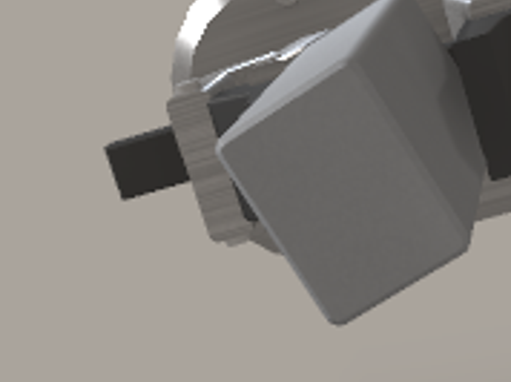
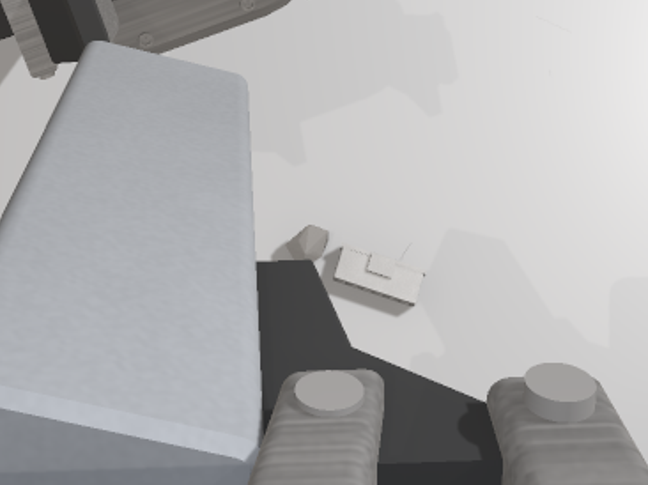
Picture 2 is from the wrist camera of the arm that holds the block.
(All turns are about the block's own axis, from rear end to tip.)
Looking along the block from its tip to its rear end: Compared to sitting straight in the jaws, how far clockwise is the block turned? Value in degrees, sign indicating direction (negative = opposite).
-16
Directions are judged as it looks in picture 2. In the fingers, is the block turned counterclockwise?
no
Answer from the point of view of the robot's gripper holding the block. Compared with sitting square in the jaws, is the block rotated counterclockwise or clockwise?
clockwise
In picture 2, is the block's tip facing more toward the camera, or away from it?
away
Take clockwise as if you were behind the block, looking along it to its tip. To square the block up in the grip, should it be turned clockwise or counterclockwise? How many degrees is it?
counterclockwise, 16°
